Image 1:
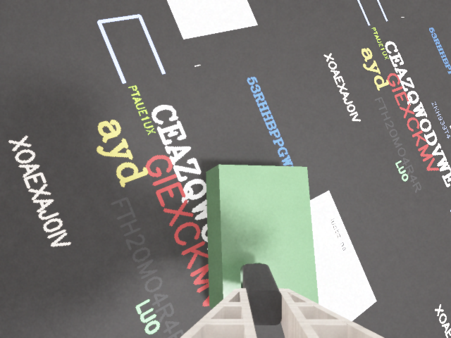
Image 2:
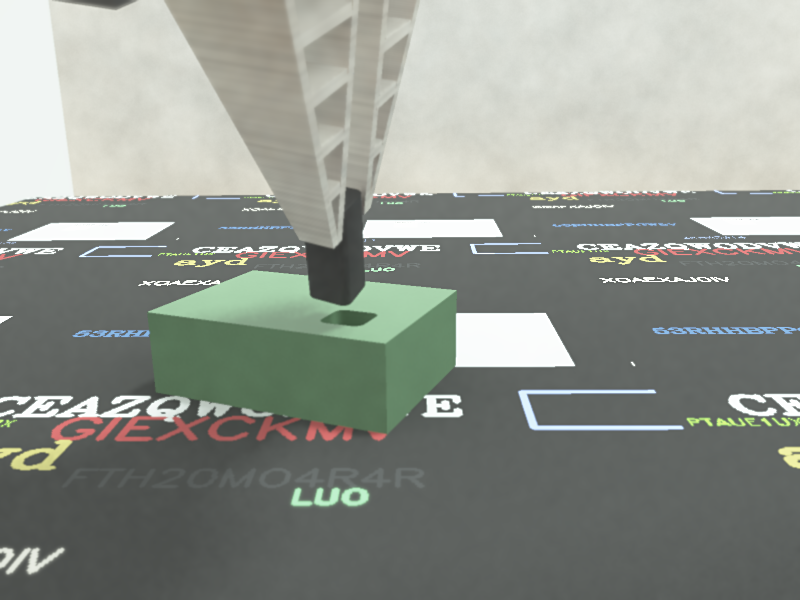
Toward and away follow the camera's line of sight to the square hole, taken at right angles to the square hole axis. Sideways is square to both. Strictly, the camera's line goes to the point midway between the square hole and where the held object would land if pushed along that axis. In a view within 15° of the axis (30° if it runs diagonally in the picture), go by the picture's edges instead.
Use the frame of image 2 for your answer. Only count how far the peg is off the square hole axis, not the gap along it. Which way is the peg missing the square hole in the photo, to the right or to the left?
It's missing it to the left.

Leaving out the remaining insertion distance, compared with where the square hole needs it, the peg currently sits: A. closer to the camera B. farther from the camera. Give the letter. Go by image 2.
A

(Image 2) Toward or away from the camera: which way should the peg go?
Away from the camera

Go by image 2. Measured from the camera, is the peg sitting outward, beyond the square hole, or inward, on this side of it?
Inward

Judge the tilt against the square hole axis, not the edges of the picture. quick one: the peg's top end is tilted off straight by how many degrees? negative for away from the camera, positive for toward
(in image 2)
+22°

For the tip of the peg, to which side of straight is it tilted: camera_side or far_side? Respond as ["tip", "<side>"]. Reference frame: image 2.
["tip", "far_side"]

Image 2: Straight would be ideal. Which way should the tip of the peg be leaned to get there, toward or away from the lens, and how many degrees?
Toward the lens, 22°
